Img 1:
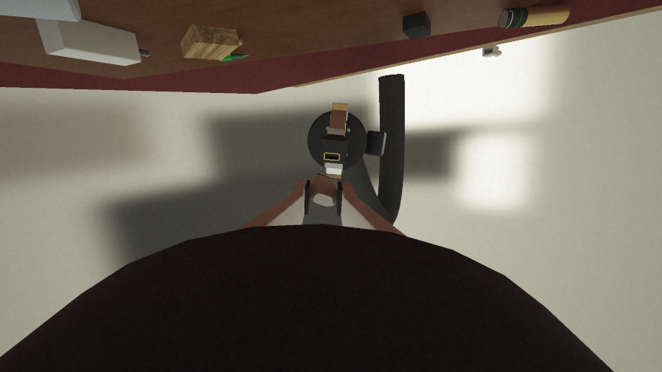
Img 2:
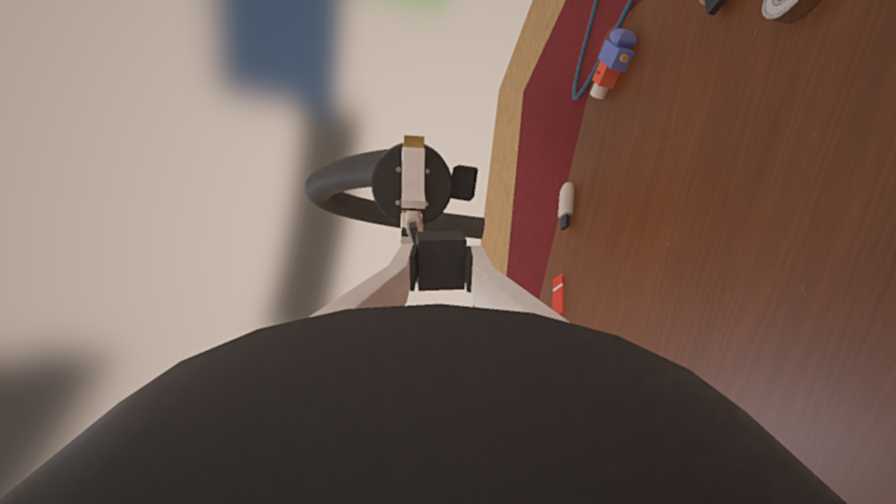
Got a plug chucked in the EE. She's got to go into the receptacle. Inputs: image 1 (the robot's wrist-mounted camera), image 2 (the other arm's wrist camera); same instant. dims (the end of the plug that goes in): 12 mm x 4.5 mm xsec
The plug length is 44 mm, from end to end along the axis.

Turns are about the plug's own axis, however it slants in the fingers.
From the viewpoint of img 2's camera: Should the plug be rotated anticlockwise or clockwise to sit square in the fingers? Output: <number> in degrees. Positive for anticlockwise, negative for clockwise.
-16
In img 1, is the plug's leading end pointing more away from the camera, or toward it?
away
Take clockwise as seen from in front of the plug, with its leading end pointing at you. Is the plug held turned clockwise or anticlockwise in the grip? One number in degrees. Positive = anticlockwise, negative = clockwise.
16
